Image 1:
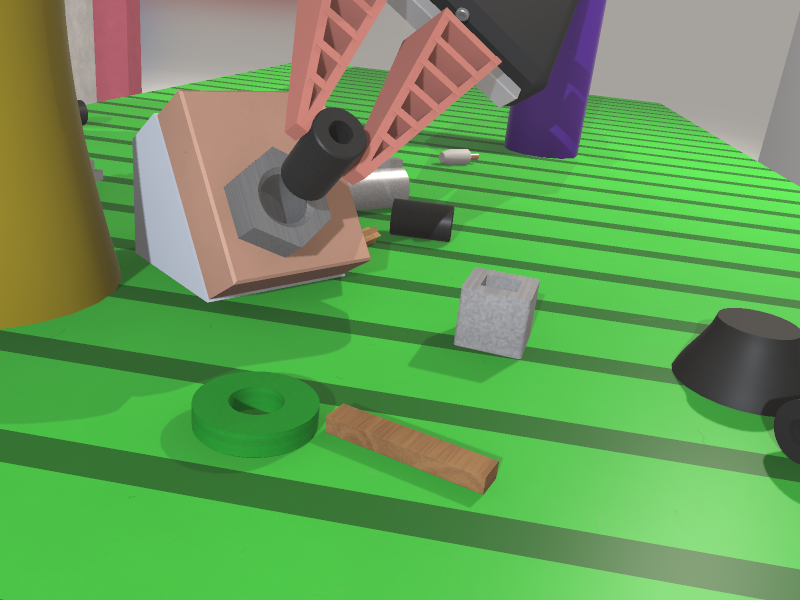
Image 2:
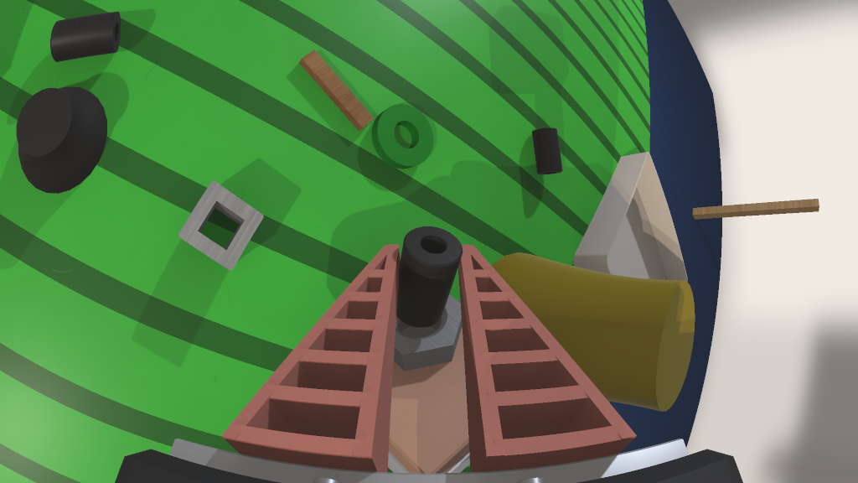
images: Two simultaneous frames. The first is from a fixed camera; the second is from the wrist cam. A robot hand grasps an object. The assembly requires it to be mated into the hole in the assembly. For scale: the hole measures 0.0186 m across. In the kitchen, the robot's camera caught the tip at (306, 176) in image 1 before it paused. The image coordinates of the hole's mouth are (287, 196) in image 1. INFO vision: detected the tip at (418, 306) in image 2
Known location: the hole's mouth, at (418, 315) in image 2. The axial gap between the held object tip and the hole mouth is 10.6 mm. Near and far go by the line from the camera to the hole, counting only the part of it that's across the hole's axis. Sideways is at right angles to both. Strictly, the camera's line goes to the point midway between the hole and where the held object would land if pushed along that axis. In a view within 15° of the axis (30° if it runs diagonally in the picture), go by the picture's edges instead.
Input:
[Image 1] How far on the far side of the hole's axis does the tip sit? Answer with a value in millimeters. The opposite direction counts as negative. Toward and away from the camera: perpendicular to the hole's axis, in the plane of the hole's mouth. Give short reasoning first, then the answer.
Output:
Image 1: tip at (306, 176), hole at (287, 196)
Image 2: tip at (418, 306), hole at (418, 315)
Let g be the gap along the axis, d the offset away from image 1's camera, and s the offset downward in image 1
s ≈ -1.8 mm
In image 1 it looks 9.5 mm out along the axis: 0.6 g + 0.8 d = 9.5
In image 2 it looks 3.0 mm out along the axis: 0.61 g - 0.72 d + 0.33 s = 3.0
Solving: g = 10.6 mm, d = 4.0 mm
Answer: 4.0

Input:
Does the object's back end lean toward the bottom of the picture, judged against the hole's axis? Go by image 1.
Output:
No

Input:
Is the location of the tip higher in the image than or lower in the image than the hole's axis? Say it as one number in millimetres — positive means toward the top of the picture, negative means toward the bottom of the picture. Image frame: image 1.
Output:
1.8

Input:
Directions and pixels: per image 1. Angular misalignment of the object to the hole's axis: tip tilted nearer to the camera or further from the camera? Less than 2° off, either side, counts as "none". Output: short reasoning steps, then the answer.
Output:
Tip at (306, 176)
30 mm back along its center line: (340, 132)
If it were straight, that would be at (354, 141)
The difference has a component of 5.2 px nearer to the camera
At about 2.33 px/mm, that's 5.2 / 2.33 = 2.2 mm
Its back end leans asin(2.2 / 30) = 4° that way, so its tip points further from the camera
Answer: Further
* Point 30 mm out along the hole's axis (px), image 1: (332, 164)
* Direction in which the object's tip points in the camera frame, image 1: [-0.46, 0.32, 0.83]
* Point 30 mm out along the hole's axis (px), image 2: (416, 259)
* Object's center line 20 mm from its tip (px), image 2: (427, 267)
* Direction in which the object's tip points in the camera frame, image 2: [-0.18, 0.75, 0.64]
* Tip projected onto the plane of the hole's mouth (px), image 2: (418, 324)
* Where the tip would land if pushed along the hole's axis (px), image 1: (291, 187)
